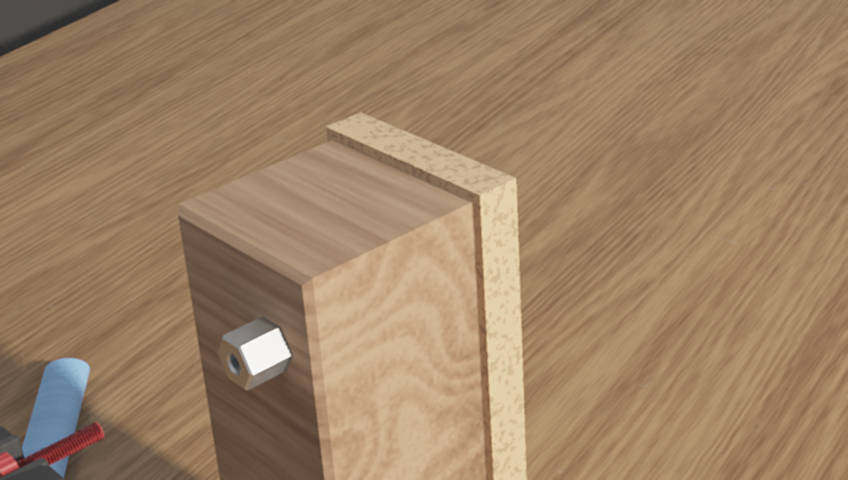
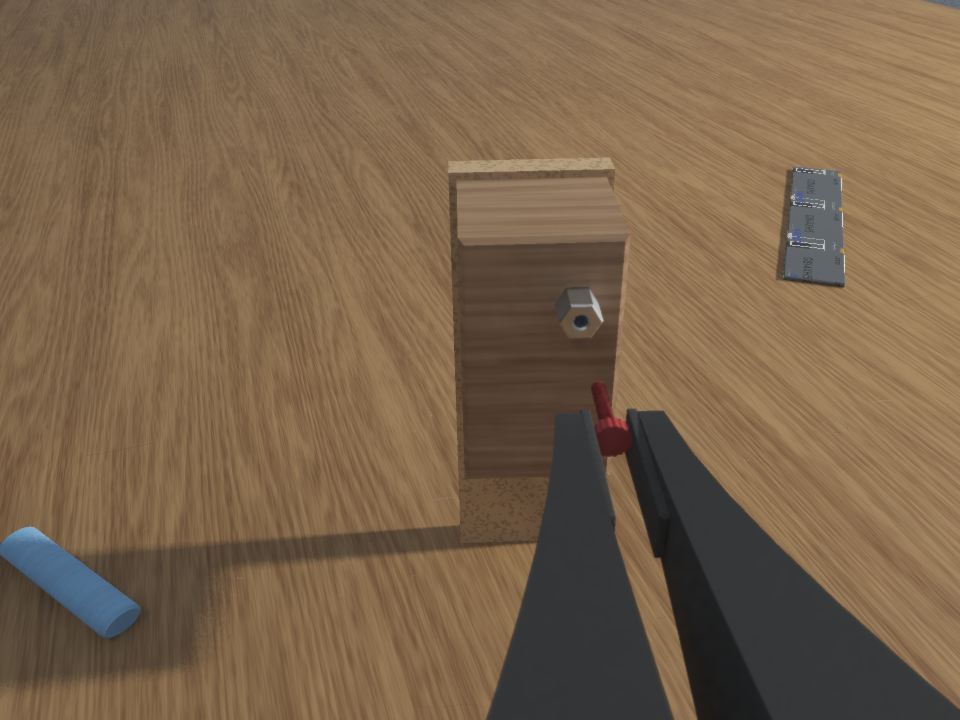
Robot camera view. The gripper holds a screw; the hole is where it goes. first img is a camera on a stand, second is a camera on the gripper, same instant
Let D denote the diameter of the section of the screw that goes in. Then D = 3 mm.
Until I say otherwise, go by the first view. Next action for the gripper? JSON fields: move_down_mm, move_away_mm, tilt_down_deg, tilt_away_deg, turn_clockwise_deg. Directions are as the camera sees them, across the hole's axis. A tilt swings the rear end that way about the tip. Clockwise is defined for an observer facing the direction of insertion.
{"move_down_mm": 0.1, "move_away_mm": 0.1, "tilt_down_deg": 0, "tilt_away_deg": 0, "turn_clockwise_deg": 0}
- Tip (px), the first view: (99, 430)
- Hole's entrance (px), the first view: (233, 363)
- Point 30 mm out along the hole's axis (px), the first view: (76, 442)
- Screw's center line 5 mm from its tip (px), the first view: (71, 444)
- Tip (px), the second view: (597, 387)
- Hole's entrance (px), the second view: (581, 322)
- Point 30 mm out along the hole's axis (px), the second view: (600, 399)
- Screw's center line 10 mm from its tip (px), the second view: (605, 416)
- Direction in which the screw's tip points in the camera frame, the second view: [-0.04, -0.54, 0.84]
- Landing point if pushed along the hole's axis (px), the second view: (581, 322)
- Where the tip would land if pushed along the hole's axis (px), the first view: (233, 363)
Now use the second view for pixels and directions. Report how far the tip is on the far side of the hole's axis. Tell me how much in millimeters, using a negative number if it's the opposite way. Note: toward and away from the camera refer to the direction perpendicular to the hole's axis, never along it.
-0.1
